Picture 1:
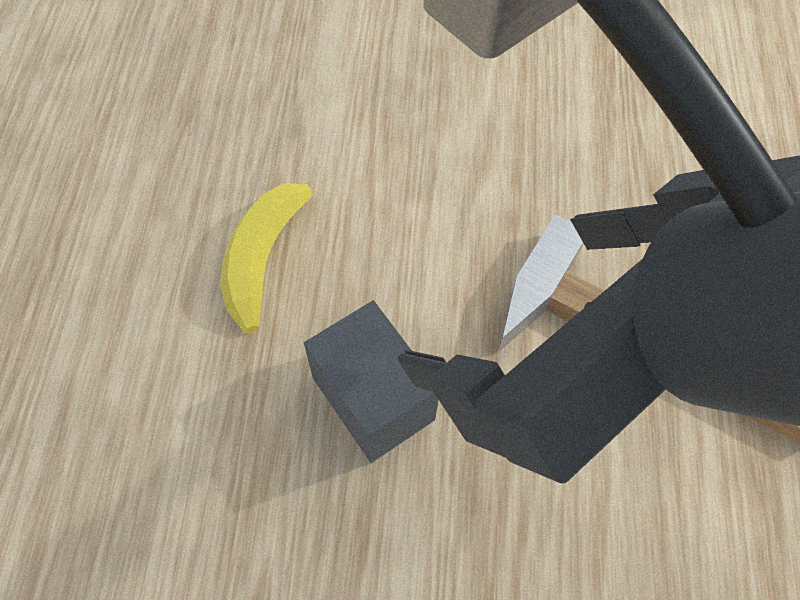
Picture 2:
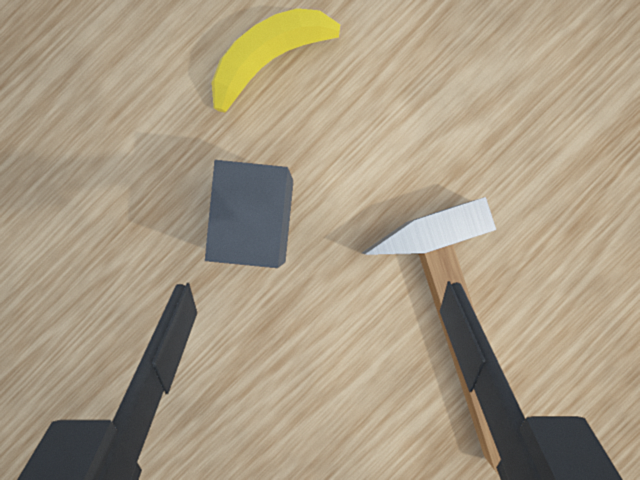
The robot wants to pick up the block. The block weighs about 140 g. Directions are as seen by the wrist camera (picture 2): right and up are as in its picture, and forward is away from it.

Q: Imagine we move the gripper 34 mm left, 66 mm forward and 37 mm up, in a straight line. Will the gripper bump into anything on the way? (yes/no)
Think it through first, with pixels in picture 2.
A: Path of the gripper's tip: [318, 297] to [260, 216]
Height above the table: 136 mm to 70 mm
Nothing is in the way.
Answer: no
